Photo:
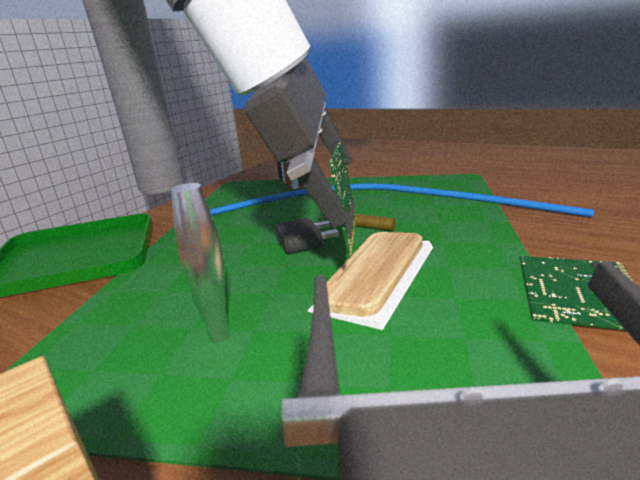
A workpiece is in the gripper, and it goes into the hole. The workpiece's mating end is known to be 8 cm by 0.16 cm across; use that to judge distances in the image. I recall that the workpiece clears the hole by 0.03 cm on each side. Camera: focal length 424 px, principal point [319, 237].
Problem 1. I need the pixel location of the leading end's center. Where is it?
[352, 236]

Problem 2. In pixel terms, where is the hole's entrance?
[359, 255]

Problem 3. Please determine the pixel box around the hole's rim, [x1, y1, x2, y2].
[336, 234, 378, 279]

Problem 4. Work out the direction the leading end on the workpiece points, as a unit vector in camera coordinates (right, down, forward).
[0.20, 0.92, 0.34]

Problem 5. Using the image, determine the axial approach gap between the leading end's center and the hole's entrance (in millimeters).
20 mm

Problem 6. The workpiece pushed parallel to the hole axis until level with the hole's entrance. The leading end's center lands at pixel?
[356, 259]

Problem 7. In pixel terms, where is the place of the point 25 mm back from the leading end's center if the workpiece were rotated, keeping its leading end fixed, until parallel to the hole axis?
[347, 204]

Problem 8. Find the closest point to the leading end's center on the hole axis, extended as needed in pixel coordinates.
[355, 231]

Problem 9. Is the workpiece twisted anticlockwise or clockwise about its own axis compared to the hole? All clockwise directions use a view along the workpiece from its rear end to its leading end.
Anticlockwise

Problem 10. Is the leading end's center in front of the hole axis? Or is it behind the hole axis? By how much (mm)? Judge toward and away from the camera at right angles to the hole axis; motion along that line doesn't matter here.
In front, 8 mm

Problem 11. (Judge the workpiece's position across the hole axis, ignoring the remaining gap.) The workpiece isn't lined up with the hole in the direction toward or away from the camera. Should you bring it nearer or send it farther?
Farther

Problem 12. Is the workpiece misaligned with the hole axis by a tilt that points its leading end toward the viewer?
Yes

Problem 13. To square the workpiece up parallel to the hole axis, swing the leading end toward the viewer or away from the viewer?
Away
